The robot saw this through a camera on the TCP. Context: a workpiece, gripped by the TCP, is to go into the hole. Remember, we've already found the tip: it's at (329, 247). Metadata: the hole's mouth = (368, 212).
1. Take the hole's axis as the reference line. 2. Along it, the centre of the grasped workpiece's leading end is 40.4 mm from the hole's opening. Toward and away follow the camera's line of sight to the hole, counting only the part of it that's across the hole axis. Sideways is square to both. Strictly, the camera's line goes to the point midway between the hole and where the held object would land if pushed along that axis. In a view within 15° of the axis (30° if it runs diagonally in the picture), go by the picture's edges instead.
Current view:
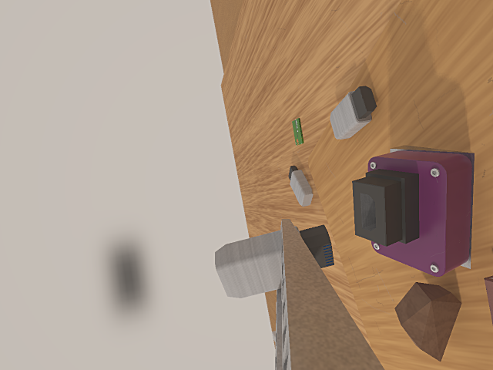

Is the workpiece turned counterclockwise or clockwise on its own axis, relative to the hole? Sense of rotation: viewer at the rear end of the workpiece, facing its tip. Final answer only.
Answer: Clockwise

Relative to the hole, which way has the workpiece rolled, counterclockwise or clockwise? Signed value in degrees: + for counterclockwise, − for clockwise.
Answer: -17

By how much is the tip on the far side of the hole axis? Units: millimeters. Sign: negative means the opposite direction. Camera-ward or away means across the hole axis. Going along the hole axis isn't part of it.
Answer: -10

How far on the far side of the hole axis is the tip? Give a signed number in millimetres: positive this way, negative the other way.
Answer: -10

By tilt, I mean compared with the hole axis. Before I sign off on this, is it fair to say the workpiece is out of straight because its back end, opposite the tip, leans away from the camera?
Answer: Yes

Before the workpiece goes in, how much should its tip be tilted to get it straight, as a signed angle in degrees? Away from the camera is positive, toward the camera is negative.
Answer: +27°
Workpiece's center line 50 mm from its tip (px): (229, 272)
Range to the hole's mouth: 19.3 cm
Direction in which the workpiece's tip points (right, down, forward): [0.97, -0.26, -0.04]
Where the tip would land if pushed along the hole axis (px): (387, 224)
